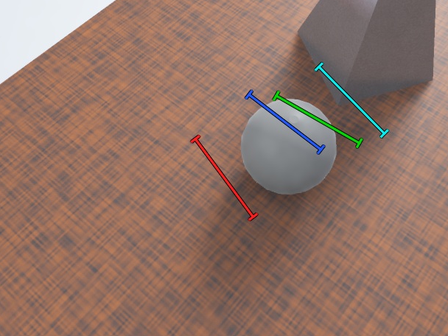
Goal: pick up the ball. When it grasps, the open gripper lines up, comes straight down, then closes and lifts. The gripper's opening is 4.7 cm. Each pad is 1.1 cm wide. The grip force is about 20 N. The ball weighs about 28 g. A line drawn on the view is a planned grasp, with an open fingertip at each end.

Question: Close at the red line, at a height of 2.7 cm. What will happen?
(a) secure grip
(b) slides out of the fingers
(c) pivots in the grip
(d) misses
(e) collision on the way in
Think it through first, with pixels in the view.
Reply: Open fingertips: (195, 138) and (253, 216)
Way in: clear.
Between the pads: nothing. They close 0.8 cm to the side of it.
Answer: d
